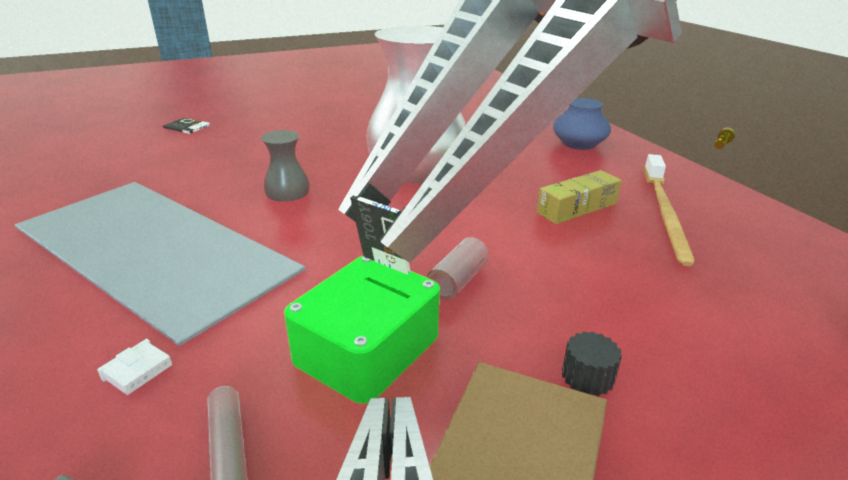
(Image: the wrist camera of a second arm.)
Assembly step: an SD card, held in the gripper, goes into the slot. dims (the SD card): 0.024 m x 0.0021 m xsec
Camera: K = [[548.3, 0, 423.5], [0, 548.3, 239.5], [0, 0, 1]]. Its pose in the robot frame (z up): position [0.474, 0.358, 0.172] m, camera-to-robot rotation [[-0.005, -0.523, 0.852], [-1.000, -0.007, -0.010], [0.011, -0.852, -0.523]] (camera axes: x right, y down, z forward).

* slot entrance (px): (387, 287)
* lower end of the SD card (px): (386, 264)
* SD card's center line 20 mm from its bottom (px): (379, 227)
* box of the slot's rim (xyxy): [364, 276, 411, 298]
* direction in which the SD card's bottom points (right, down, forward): [0.11, 0.77, 0.63]
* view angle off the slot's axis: 53.6°
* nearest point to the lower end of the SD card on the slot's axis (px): (386, 264)
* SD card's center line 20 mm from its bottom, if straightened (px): (385, 223)
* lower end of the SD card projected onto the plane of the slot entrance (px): (387, 286)
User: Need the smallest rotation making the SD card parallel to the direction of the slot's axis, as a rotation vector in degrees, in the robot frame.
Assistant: [7, 8, 0]
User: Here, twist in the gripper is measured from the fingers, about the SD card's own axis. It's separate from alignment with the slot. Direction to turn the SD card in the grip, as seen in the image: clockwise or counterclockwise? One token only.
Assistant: clockwise
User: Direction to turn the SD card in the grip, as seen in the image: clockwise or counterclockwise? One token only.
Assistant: clockwise
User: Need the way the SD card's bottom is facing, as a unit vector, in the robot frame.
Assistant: [0.13, -0.12, -0.98]
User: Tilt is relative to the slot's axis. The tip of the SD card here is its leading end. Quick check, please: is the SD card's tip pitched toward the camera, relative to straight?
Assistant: No
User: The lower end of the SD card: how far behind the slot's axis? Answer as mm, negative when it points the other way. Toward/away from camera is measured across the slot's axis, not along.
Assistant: 0.1
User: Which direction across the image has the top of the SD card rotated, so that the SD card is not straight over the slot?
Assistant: Left
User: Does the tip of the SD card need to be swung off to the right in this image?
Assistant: No.
